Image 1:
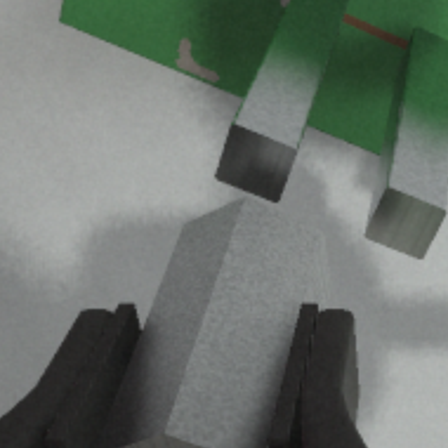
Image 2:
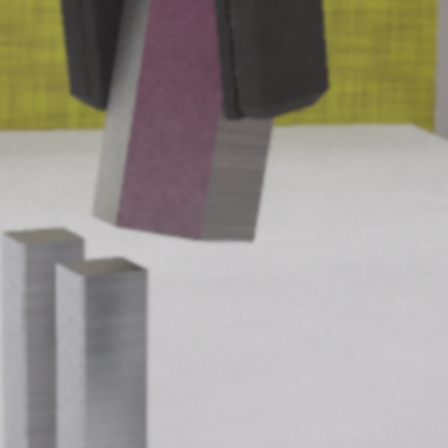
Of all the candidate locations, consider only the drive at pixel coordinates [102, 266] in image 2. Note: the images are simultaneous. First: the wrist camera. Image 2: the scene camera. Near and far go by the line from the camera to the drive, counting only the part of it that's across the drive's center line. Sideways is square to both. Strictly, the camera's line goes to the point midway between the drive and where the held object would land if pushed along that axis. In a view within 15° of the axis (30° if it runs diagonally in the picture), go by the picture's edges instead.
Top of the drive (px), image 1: x=255, y=164
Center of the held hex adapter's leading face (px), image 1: x=260, y=255
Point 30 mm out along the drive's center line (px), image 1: x=203, y=293
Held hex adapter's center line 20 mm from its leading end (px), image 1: x=227, y=361
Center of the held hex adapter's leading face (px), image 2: x=172, y=229
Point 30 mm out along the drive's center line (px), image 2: x=101, y=40
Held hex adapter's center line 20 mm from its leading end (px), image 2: x=195, y=86
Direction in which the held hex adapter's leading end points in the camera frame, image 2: [-0.16, 0.99, 0.05]
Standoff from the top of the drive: 3 mm
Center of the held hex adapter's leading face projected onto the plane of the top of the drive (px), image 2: x=172, y=251
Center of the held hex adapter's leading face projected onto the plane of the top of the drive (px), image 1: x=264, y=244
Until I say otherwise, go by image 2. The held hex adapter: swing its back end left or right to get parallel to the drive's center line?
Left
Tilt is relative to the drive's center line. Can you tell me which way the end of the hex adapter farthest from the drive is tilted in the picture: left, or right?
Right
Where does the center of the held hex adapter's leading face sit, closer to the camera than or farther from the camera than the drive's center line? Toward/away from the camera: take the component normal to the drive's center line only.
Farther
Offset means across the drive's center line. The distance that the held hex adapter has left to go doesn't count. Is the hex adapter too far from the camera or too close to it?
Too far from the camera, by 9 mm.
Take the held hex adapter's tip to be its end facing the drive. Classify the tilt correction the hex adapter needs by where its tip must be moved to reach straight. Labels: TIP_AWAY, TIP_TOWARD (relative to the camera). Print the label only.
TIP_AWAY
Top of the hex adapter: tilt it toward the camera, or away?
Toward
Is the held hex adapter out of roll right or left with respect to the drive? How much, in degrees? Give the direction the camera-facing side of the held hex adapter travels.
24° right
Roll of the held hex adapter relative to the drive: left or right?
Right
